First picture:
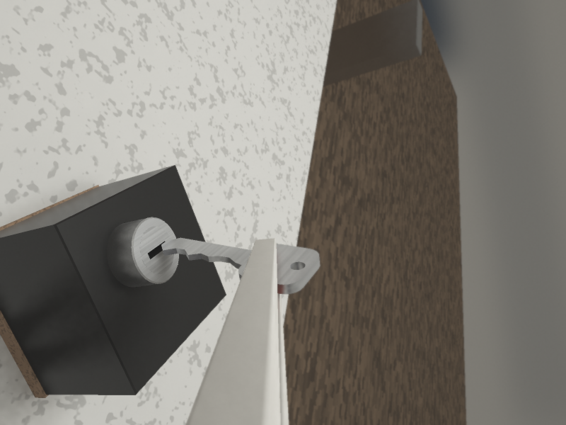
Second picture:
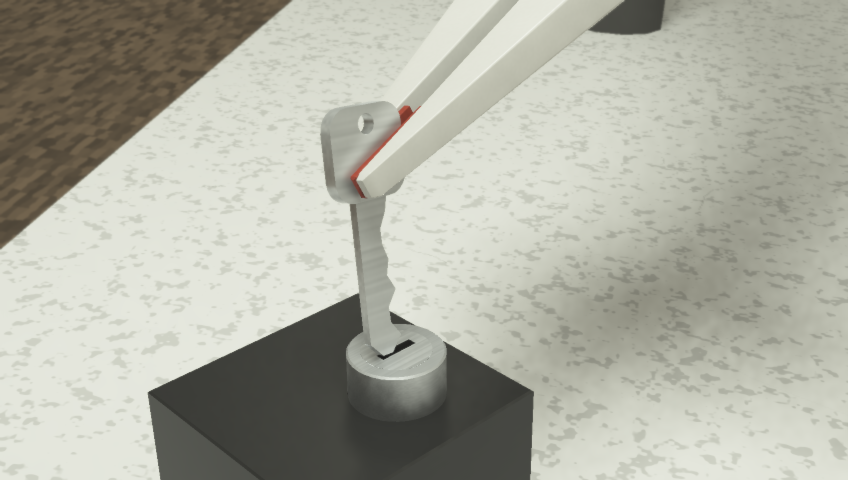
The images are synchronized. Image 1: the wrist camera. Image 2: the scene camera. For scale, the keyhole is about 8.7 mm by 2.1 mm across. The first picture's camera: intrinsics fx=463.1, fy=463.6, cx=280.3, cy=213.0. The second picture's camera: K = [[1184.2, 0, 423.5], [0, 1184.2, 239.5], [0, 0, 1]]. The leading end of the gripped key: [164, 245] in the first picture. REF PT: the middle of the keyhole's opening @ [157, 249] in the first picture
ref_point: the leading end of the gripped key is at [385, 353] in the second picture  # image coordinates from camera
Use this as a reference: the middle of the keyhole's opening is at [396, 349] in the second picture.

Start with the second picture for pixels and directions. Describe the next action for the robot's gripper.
Tilt the gripped key's tail end 4 degrees to the right and 16 degrees toward the viewer, pivoting on its tip. Twist it 3 degrees clockwise, as seen from its tail end. Move the gripped key 2.2 mm to the right and 2.0 mm away from the viewer. Then guide it straight in.

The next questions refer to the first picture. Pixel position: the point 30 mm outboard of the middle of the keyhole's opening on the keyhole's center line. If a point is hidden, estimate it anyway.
[241, 234]

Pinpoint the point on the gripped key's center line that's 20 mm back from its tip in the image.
[217, 255]

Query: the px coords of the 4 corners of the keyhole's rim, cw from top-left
[147, 253], [164, 240], [167, 246], [150, 259]

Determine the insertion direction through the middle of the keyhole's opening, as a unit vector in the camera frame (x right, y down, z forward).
[-0.88, 0.17, 0.45]

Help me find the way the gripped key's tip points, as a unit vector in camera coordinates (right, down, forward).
[-0.87, -0.11, 0.47]

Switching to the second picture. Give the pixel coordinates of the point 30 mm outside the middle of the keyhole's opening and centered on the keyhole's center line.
[392, 215]

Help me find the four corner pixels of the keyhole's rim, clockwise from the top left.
[376, 356], [408, 339], [415, 343], [383, 360]

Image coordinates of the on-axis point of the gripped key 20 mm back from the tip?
[374, 255]

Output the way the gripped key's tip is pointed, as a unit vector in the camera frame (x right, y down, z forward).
[0.09, 0.97, 0.21]

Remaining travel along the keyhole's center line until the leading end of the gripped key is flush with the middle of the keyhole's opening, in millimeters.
0.5 mm

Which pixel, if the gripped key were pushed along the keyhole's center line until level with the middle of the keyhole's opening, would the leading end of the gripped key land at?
[385, 355]

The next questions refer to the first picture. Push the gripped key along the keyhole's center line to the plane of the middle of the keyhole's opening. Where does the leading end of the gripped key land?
[163, 245]

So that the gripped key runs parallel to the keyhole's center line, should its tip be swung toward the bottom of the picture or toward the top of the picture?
Down

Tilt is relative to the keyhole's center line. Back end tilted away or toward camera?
toward

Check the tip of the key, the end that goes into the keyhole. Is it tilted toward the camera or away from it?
Away from it
